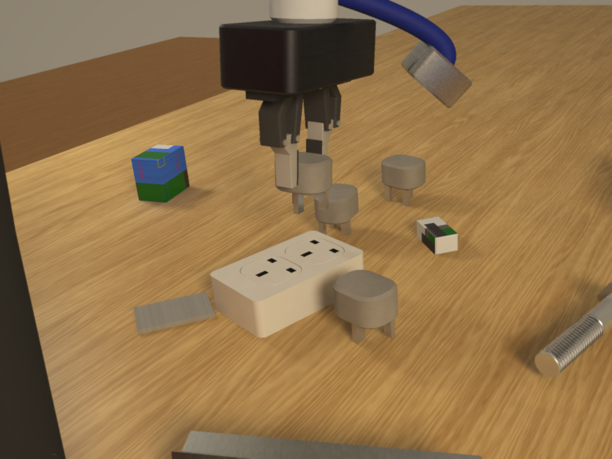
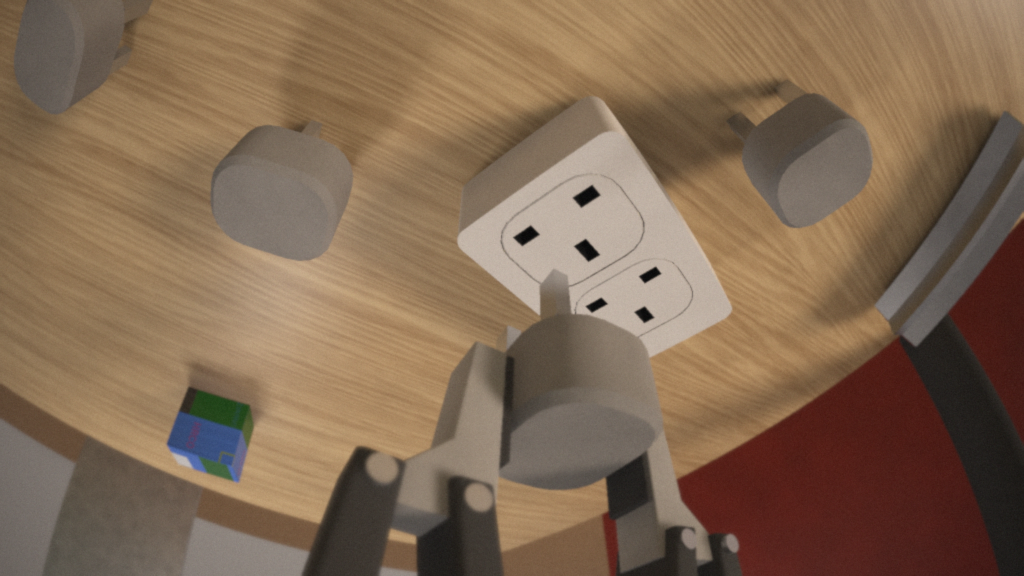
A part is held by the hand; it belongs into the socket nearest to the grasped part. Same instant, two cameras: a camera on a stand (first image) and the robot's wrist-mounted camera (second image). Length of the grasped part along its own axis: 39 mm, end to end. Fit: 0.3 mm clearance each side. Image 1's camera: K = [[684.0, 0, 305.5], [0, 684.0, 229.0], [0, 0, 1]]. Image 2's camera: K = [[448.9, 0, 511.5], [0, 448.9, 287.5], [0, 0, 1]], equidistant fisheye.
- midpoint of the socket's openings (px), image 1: x=314, y=250
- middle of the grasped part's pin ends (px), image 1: x=303, y=210
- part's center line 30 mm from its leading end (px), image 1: x=303, y=170
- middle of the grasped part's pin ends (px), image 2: x=560, y=321
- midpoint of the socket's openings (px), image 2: x=574, y=236
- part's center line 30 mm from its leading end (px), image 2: x=566, y=417
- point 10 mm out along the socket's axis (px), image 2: x=578, y=257
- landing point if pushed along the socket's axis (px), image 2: x=549, y=250
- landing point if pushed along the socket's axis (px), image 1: x=307, y=246
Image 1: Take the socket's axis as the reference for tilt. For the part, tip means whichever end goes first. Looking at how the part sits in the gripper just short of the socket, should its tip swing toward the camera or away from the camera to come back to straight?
Its tip should swing 4° away from the camera.
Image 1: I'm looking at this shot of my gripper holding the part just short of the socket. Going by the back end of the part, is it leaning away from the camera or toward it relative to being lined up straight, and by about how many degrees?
Away from the camera, 4°
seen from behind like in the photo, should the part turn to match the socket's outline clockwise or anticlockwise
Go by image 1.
clockwise
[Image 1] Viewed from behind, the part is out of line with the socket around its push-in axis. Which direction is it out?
Counterclockwise
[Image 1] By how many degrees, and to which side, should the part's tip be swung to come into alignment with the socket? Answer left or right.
4 degrees, right
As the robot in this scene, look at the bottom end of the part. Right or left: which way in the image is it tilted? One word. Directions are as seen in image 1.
left
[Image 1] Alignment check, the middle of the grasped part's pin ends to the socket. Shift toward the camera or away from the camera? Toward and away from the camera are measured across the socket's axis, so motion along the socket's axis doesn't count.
toward
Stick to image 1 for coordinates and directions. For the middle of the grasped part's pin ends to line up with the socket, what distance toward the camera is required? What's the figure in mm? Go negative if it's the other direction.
7.4
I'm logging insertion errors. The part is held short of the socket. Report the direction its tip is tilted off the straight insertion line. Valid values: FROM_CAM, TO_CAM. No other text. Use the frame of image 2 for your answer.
FROM_CAM
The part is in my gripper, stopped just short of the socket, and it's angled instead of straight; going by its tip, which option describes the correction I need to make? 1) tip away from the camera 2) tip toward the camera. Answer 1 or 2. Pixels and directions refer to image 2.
2
